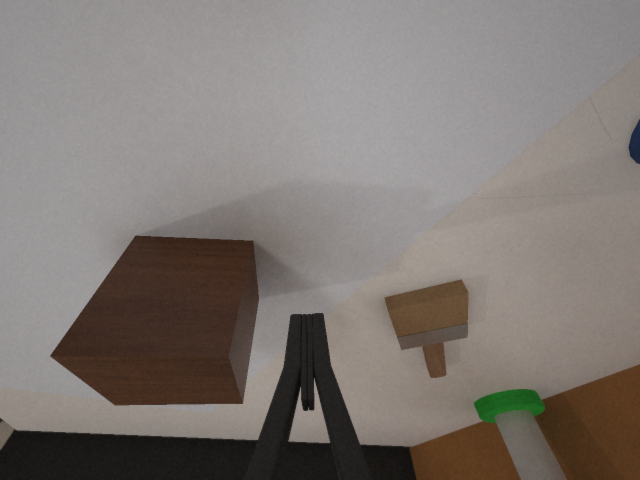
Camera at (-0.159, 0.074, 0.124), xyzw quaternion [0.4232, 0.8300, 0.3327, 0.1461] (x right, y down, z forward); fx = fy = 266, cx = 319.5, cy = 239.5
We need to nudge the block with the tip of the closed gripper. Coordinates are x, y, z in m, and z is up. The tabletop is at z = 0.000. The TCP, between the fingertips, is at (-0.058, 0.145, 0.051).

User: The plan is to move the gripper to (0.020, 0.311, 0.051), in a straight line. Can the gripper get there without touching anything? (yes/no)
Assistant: yes

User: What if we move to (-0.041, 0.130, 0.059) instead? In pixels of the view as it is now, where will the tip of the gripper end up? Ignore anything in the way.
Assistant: (263, 341)

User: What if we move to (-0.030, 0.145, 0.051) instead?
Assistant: (279, 343)
